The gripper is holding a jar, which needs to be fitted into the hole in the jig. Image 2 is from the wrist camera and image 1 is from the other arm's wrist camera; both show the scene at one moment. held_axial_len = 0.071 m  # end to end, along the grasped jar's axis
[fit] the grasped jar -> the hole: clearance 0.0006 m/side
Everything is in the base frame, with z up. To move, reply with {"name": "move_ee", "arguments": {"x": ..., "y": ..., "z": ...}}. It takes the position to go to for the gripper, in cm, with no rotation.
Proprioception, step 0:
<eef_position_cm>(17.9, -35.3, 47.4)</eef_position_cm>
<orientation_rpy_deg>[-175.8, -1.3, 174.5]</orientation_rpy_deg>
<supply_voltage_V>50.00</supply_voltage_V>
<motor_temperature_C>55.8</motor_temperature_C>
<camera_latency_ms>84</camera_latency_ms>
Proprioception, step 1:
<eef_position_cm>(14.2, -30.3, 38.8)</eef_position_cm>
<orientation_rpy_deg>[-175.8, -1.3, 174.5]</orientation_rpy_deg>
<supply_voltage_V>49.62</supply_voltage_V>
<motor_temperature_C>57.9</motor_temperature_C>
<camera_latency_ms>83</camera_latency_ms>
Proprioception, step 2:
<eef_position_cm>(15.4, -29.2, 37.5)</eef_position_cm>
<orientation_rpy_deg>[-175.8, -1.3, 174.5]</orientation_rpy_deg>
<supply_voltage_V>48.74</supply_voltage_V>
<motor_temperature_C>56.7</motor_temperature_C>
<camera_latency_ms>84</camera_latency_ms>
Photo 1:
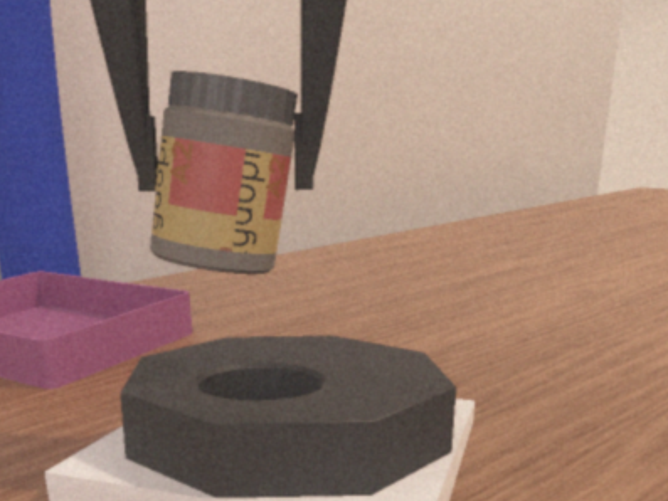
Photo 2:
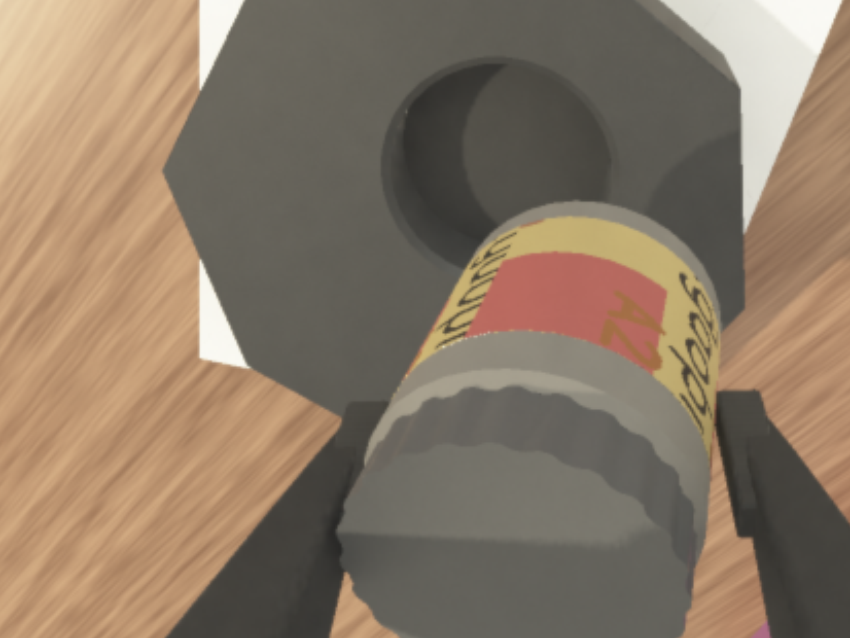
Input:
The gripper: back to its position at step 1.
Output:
{"name": "move_ee", "arguments": {"x": 14.2, "y": -30.3, "z": 38.8}}
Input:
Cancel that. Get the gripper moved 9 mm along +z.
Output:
{"name": "move_ee", "arguments": {"x": 15.4, "y": -29.2, "z": 38.4}}
